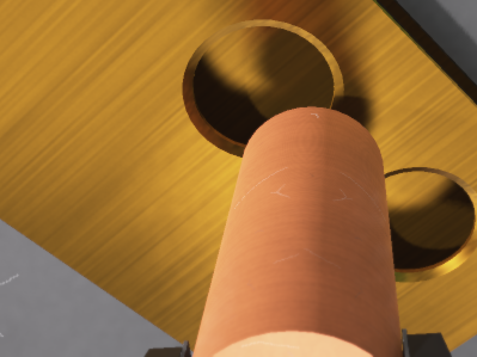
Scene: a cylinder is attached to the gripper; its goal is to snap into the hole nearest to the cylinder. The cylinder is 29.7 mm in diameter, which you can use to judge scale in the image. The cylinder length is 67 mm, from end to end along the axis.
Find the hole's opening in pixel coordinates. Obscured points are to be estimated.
[263, 93]

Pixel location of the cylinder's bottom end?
[312, 171]

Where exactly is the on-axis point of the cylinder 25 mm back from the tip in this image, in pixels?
[307, 239]

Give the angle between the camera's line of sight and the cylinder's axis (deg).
28.7

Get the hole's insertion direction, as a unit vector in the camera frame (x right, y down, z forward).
[-0.05, -0.46, 0.89]

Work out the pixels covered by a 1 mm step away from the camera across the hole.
4.1

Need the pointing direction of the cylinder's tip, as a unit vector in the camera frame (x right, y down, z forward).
[0.00, -0.36, 0.93]

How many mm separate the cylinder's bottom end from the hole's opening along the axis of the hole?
11 mm

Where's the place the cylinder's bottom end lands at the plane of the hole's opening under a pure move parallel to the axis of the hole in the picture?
[311, 144]

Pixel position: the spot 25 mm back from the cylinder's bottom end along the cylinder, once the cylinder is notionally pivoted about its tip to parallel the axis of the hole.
[315, 251]

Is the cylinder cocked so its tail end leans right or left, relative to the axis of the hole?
Left

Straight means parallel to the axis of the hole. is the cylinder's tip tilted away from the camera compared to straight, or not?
yes

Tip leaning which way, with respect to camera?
Away from the camera.

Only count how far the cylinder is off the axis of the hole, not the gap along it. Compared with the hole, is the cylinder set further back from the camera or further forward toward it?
Further back

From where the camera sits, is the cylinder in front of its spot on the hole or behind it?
behind

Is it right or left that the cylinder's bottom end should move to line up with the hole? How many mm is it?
11 mm left

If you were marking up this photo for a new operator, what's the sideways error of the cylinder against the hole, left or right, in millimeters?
Right, 11 mm
